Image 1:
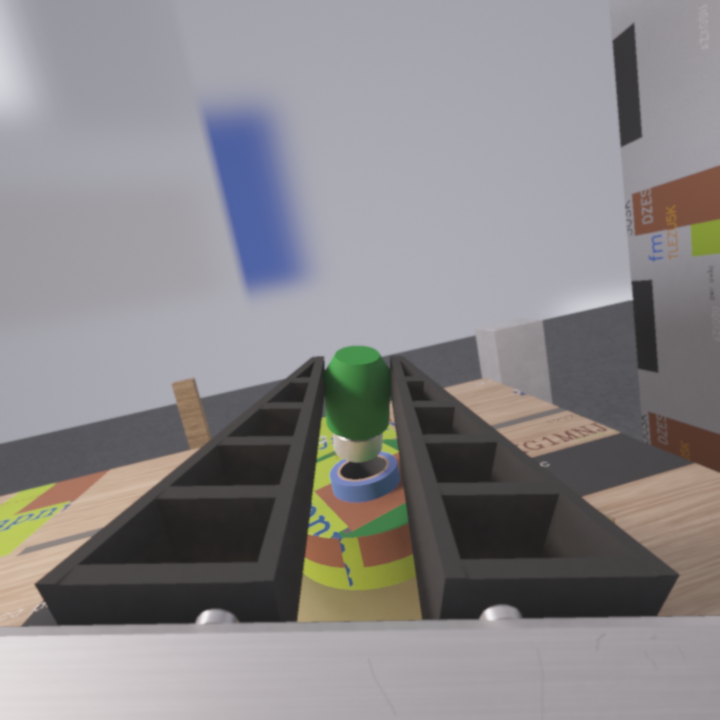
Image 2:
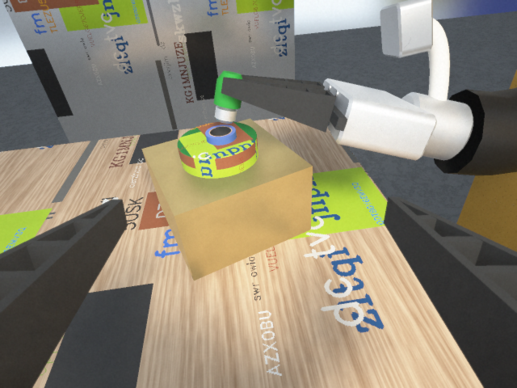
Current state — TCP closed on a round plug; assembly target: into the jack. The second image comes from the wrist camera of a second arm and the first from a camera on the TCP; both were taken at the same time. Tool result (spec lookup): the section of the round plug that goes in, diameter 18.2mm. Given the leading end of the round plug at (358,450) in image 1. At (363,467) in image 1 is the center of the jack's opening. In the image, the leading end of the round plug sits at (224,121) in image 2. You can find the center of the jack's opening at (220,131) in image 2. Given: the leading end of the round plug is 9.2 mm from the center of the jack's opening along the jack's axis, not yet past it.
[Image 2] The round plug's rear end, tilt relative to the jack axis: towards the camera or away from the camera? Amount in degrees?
8° away
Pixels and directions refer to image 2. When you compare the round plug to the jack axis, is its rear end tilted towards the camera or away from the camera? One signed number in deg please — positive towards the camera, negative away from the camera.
-8
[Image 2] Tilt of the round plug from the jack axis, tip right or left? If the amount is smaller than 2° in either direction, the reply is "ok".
Left
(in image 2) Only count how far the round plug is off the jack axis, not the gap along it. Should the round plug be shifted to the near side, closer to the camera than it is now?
No
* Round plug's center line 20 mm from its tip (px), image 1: (357,405)
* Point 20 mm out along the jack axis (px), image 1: (352,419)
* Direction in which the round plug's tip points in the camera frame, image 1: [0.00, 0.91, 0.42]
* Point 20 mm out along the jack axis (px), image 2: (217,109)
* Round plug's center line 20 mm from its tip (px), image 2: (228,98)
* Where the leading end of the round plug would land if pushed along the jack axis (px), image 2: (226,131)
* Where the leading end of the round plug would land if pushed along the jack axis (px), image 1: (363,473)
